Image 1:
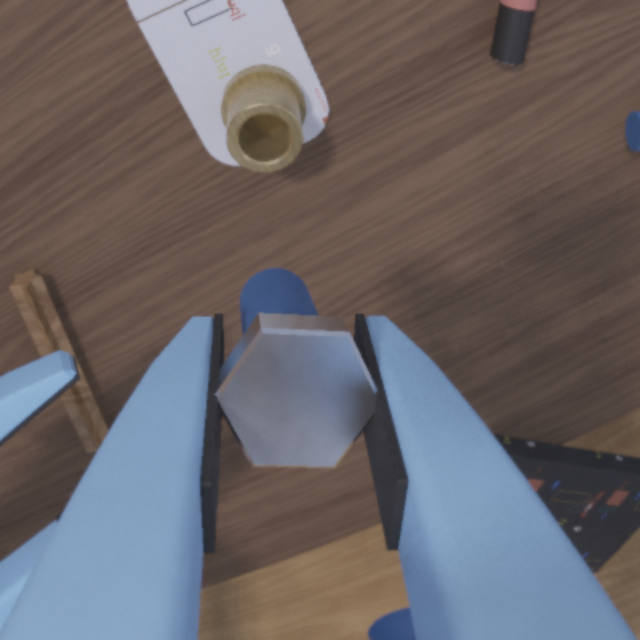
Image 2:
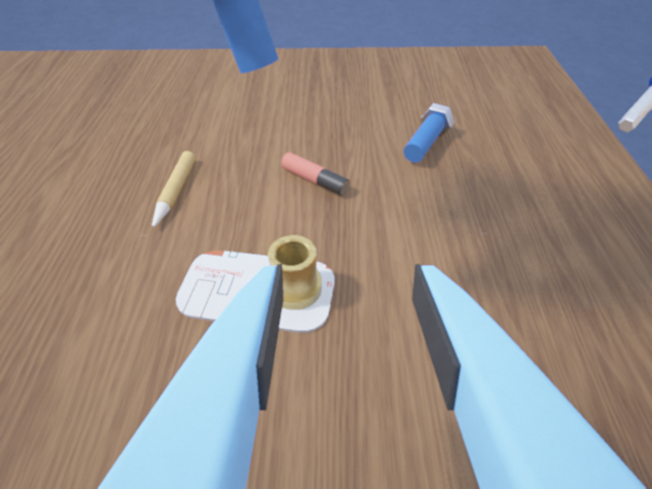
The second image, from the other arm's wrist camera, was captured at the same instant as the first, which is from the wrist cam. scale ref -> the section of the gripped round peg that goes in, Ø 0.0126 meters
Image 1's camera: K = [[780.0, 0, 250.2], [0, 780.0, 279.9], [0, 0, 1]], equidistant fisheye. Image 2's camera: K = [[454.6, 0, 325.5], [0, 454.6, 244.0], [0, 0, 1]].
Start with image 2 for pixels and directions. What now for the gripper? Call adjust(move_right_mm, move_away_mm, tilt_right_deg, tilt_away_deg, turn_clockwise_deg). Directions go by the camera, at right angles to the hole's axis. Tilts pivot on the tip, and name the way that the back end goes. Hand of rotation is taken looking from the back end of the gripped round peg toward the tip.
adjust(4.4, -4.6, 15, -16, 0)
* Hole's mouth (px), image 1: (264, 139)
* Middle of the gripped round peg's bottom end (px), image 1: (274, 302)
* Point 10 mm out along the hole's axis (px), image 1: (265, 156)
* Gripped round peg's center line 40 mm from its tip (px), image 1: (295, 385)
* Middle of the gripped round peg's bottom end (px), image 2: (259, 65)
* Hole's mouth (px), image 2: (292, 252)
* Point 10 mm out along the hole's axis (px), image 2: (290, 235)
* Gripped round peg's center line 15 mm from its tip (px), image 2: (240, 13)
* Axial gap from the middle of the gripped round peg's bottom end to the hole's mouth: 80 mm
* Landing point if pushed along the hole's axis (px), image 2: (281, 245)
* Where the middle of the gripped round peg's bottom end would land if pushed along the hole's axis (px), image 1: (266, 118)

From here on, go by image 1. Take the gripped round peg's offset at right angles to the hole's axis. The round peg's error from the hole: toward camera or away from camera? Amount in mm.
Toward camera, 6 mm.

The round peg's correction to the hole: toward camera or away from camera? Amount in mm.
Away from camera, 6 mm.
